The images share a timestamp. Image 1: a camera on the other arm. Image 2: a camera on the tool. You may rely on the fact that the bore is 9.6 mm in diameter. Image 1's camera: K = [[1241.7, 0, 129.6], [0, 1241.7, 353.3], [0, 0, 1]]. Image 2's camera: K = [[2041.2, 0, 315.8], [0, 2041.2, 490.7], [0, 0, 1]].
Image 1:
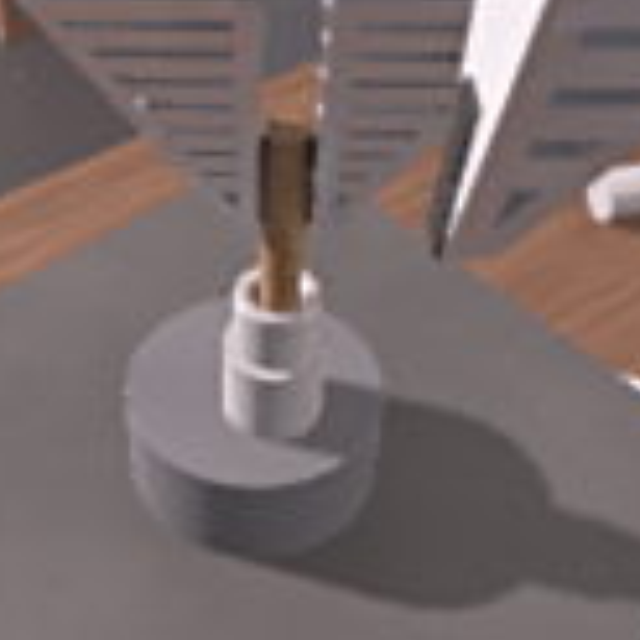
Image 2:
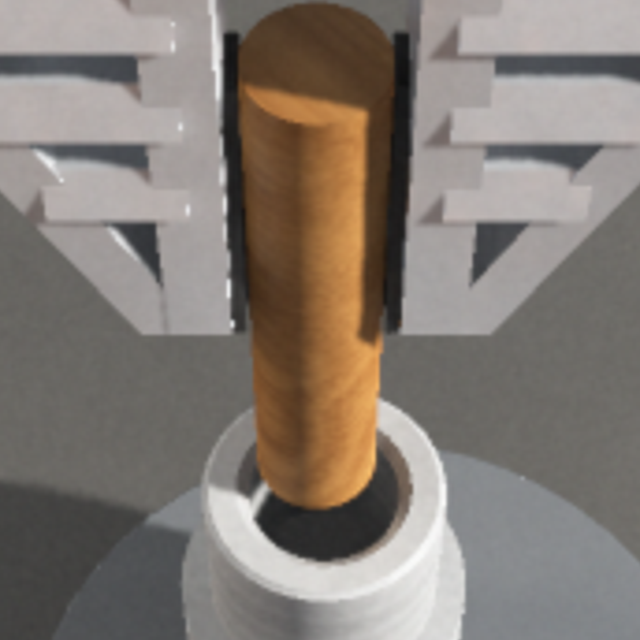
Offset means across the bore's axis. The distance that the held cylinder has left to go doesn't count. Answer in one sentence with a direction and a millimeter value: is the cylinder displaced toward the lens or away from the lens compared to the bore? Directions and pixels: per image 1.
It is displaced 2 mm toward the lens.
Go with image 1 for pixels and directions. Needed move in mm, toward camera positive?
-2 mm
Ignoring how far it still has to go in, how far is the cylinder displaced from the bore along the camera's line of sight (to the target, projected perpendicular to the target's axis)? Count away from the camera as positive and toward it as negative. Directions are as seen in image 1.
-2 mm
